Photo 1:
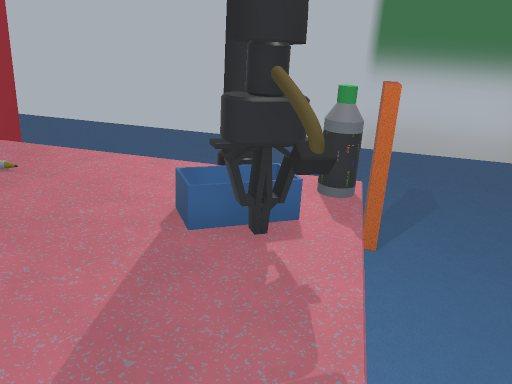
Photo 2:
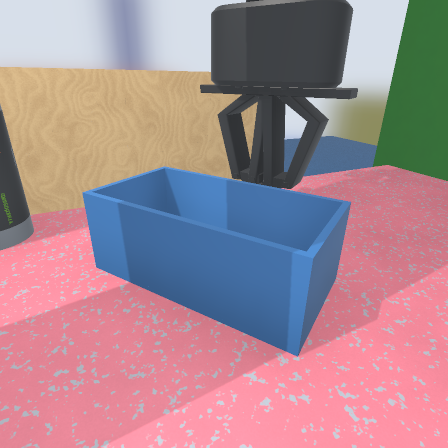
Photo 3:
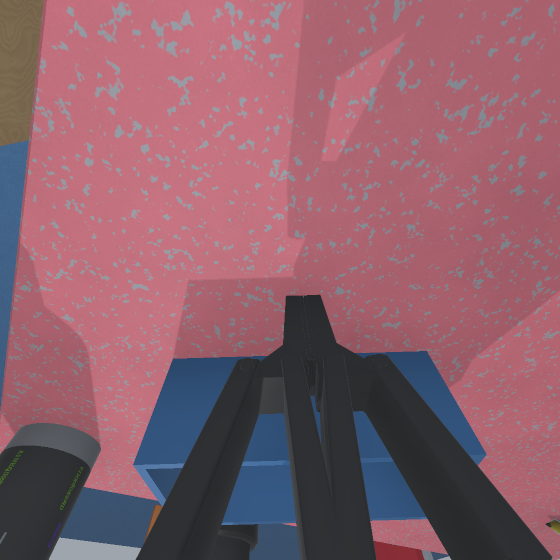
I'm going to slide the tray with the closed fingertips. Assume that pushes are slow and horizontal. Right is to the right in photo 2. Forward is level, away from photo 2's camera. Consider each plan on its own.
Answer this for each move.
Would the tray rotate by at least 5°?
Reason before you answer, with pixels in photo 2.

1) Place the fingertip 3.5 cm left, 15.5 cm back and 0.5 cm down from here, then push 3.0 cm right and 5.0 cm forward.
Center of mass: (213, 245)
Path: (222, 381) to (276, 304)
Looking along the push, its line passes 5.1 cm right of the center of mass.
Pushing on the right turns it counterclockwise.
Answer: Yes.

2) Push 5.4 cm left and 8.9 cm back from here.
Center of mass: (213, 245)
Path: (263, 220) to (191, 279)
The line of the push goes through the center of mass.
That leaves almost no lever to turn it.
Answer: No.

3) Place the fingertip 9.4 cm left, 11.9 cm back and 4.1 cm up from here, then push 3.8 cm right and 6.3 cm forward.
Center of mass: (213, 245)
Path: (96, 243) to (191, 197)
Looking along the push, its line passes 1.8 cm left of the center of mass.
Pushing on the left turns it clockwise.
Answer: Yes.

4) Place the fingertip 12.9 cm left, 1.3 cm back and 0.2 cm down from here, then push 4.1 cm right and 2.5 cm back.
Center of mass: (213, 245)
Path: (108, 227) to (152, 242)
The line of the push goes through the center of mass.
That leaves almost no lever to turn it.
Answer: No.

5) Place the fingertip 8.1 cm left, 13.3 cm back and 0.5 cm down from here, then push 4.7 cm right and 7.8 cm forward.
Center of mass: (213, 245)
Path: (128, 339) to (224, 257)
The line of the push goes through the center of mass.
That leaves almost no lever to turn it.
Answer: No.

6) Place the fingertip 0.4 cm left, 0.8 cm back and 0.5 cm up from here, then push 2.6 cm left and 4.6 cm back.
Center of mass: (213, 245)
Path: (259, 219) to (229, 245)
Looking along the push, its line passes 0.2 cm left of the center of mass.
That leaves almost no lever to turn it.
Answer: No.
